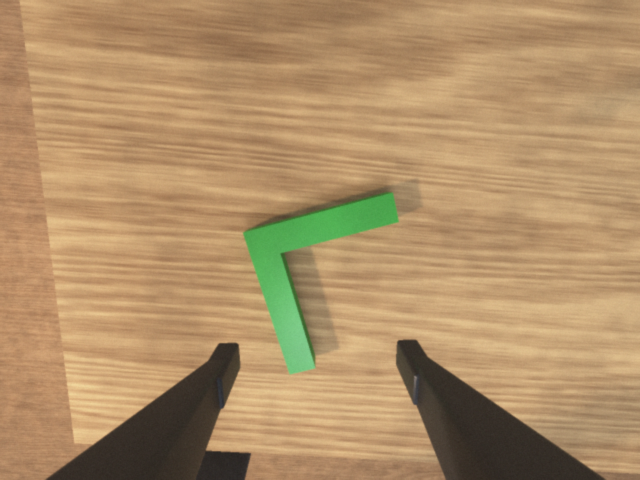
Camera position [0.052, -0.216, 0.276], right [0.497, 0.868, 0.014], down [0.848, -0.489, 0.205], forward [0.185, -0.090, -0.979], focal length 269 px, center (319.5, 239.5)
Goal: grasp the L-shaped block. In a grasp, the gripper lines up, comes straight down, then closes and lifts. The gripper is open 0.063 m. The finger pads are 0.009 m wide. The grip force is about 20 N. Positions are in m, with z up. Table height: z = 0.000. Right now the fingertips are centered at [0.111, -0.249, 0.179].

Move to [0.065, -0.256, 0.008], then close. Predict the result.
A finger hits the L-shaped block on the way in.

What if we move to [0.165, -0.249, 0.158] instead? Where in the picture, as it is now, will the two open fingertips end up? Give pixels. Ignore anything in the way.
[309, 412] and [431, 409]

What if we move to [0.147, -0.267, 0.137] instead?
[267, 372] and [375, 370]
